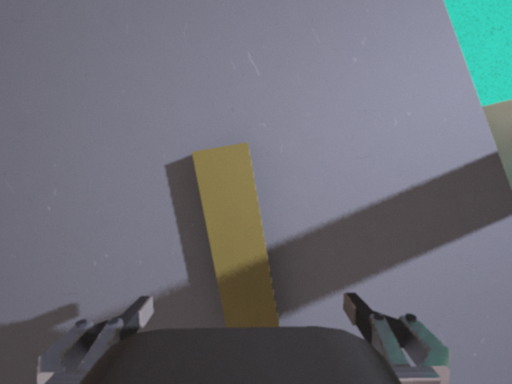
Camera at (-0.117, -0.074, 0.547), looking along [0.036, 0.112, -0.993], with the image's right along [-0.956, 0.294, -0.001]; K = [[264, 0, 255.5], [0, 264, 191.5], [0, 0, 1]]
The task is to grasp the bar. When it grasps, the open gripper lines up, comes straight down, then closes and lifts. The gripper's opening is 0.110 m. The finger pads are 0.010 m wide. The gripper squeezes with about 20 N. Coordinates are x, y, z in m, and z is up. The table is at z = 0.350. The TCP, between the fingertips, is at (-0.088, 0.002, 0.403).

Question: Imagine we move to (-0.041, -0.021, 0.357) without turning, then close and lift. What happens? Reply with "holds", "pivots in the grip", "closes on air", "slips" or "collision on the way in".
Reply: collision on the way in

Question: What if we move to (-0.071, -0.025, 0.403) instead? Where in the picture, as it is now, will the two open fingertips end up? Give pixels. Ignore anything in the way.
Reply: (108, 269) and (301, 265)

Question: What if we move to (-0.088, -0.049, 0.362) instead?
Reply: (151, 209) and (305, 206)

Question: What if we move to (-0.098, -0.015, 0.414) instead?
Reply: (151, 280) and (359, 277)
